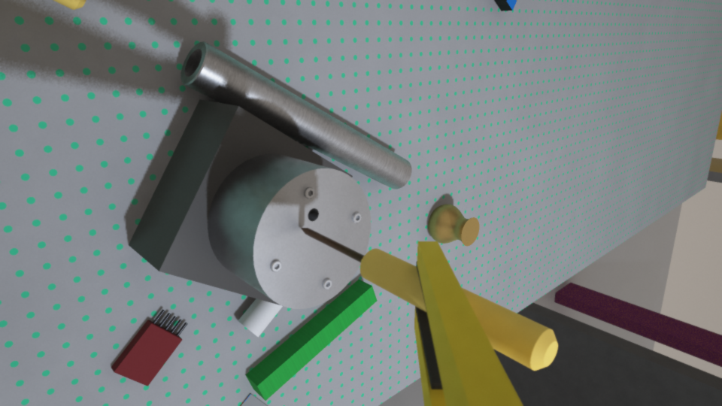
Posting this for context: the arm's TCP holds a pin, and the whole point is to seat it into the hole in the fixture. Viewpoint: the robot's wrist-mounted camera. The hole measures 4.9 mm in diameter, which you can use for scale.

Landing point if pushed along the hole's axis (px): (301, 228)
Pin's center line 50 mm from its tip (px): (400, 277)

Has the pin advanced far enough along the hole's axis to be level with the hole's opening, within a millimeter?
Yes
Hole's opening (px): (313, 214)

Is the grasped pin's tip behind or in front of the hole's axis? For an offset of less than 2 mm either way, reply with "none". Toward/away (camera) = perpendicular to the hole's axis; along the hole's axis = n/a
In front

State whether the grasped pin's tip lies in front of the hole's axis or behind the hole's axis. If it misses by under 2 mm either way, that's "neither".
In front

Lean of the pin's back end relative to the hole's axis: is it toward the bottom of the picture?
Yes

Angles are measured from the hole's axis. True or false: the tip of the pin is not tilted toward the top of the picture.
False
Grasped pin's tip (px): (301, 228)
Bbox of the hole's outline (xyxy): [308, 208, 318, 221]
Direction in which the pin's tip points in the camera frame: [-0.66, -0.25, 0.71]
